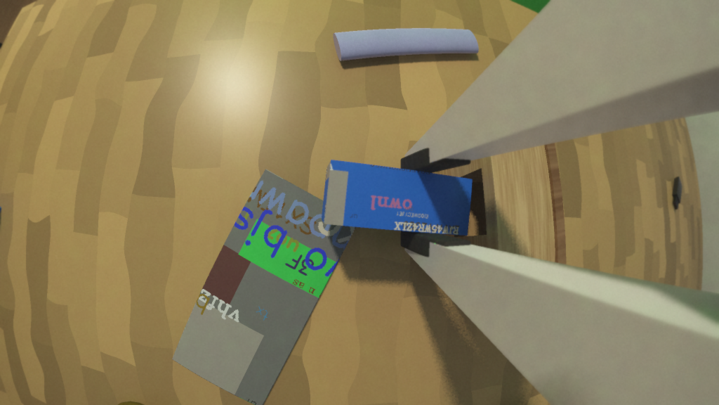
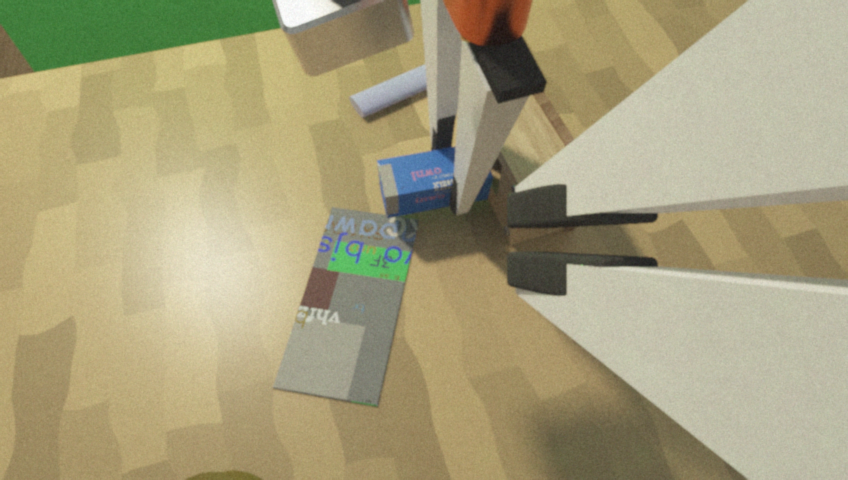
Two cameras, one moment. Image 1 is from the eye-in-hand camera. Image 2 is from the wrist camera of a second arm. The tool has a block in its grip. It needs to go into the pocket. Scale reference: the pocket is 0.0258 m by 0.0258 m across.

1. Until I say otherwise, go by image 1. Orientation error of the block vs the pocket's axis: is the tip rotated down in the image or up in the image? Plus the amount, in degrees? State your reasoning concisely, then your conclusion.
Tip at (457,207)
50 mm back along its center line: (341,194)
If it were straight, that would be at (340,207)
The difference has a component of 13.1 px up in the image
At about 2.62 px/mm, that's 13.1 / 2.62 = 5.0 mm
Its back end leans asin(5.0 / 50) = 6° that way, so its tip points down in the image
Answer: down, 6°

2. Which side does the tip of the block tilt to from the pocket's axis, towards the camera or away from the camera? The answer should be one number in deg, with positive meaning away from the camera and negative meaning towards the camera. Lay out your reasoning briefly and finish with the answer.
If it were straight, the block would be seen about 60° from end-on
It's seen about 61° from end-on
Its back end leans 61 - 60 = 1° away from the camera, so its tip points towards the camera
Answer: -1

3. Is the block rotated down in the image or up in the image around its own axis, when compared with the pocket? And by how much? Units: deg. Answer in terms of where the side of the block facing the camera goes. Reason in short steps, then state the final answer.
Across its tip, its midline runs from (454,232) to (459,181)
Matched to the pocket, that would run from (456,233) to (457,181)
So it's rolled about 8° down in the image
Answer: down, 8°

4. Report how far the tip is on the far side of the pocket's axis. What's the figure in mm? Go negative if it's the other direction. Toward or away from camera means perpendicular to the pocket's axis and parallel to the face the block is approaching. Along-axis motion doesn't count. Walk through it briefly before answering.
Image 1: tip at (457,207), pocket at (467,205)
Image 2: tip at (484,170), pocket at (489,164)
Let g be the gap along the axis, d the offset away from image 1's camera, and s the offset downward in image 1
s ≈ 0.7 mm
In image 1 it looks 4.4 mm out along the axis: 0.85 g + 0.53 d = 4.4
In image 2 it looks 2.8 mm across the axis (down is positive): 0.51 d + 0.86 s = 2.8
Solving: g = 2.5 mm, d = 4.3 mm
Answer: 4.3

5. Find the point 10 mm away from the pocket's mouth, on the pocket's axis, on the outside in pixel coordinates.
(446,205)

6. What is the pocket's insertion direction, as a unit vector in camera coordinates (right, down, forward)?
[0.98, 0.00, 0.19]

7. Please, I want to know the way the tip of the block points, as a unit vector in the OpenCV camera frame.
[0.98, 0.10, 0.17]

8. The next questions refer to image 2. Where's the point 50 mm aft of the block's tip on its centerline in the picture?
(393,187)

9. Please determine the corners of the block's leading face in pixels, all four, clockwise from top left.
(481,141), (493,177), (487,199), (477,165)

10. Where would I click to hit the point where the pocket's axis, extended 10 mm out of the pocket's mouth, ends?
(472,168)

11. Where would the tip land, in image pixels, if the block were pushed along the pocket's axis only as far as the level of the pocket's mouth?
(489,169)

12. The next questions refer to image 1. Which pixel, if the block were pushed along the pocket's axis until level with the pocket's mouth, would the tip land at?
(462,206)

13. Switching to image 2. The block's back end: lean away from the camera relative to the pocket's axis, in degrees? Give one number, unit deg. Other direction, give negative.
4
